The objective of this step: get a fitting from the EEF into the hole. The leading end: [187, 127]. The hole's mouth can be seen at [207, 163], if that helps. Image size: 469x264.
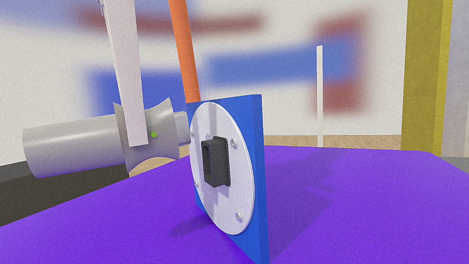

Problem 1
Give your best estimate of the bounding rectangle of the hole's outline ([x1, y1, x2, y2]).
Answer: [202, 145, 211, 182]
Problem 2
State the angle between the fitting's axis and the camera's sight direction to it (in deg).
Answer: 74.2°
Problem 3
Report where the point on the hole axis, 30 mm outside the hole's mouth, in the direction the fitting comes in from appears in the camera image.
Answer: [162, 174]
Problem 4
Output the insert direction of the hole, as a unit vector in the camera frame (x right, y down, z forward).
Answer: [0.84, -0.13, 0.53]
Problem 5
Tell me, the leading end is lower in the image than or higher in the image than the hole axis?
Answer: Higher
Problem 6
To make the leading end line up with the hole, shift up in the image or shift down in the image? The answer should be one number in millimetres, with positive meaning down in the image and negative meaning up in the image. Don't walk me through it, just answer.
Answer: 27.8
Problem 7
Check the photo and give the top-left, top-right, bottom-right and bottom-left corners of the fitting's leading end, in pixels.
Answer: [183, 111], [186, 111], [191, 143], [187, 142]
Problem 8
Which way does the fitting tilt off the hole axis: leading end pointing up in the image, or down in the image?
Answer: Up
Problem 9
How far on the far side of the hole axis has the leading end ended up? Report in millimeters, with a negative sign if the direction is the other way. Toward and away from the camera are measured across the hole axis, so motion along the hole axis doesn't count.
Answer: 10.5
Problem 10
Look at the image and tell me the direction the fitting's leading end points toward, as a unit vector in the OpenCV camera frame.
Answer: [0.86, -0.17, 0.48]
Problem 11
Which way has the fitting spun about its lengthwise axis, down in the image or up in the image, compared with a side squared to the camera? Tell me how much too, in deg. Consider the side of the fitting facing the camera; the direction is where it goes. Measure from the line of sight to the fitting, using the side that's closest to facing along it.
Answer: Down, 6.7°
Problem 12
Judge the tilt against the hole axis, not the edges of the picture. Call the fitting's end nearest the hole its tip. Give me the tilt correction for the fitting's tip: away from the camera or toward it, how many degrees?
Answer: Away from the camera, 3.4°
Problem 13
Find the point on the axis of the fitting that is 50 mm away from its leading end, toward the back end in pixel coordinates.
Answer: [106, 141]
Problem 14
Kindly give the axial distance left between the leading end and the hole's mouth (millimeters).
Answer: 6.0 mm
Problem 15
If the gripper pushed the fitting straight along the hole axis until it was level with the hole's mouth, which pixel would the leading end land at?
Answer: [195, 126]
